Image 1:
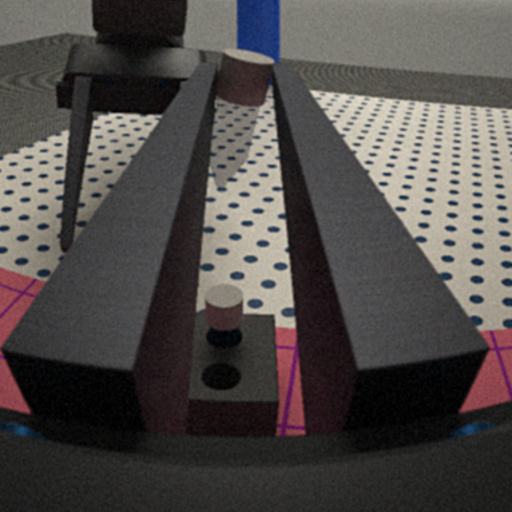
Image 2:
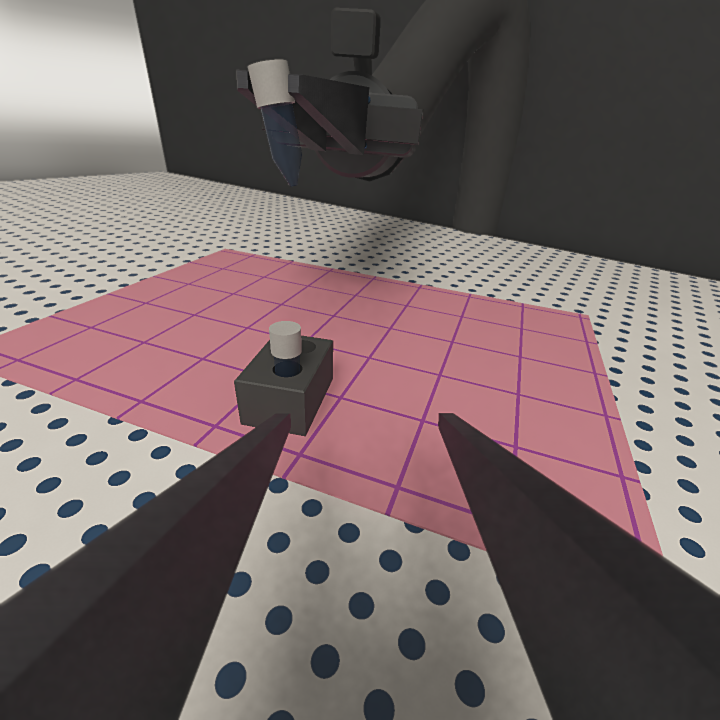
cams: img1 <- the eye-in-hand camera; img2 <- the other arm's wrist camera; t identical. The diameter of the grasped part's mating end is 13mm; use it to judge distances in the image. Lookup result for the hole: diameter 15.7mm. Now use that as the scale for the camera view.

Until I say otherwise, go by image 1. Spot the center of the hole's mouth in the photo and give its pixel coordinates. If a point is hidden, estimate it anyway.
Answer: (221, 376)
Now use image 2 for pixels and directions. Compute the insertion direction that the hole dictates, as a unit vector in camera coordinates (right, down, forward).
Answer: [-0.06, 0.84, 0.54]
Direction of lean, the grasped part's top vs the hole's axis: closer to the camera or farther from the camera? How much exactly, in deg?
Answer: 3° farther
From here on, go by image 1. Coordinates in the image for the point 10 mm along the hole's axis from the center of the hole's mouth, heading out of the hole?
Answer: (221, 360)
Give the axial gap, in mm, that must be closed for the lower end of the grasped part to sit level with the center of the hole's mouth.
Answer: 86.6 mm
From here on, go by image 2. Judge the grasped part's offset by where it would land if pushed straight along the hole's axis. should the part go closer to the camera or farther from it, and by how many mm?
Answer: farther from the camera, 4.9 mm
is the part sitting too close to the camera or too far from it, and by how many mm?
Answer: too close to the camera, 4.9 mm
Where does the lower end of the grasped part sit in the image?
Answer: (293, 185)
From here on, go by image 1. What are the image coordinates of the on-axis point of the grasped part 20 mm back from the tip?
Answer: (232, 128)
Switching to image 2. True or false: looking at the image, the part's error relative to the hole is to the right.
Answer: False
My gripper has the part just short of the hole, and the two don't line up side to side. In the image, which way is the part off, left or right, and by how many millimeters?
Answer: Left, 1.5 mm
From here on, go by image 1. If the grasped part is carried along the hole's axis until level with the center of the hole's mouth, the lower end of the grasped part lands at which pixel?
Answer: (221, 367)
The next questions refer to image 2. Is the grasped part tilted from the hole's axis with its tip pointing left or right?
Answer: right
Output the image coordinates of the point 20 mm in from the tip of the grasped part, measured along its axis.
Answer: (282, 134)
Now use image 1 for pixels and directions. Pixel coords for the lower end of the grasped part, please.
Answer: (220, 185)
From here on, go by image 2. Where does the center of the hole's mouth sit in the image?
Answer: (302, 346)
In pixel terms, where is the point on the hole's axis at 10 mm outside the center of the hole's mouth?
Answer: (302, 331)
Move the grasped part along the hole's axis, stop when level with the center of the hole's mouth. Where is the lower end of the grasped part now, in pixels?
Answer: (300, 351)
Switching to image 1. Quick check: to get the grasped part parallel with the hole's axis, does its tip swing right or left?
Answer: right
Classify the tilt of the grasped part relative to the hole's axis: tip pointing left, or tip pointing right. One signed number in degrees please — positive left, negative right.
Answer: +11
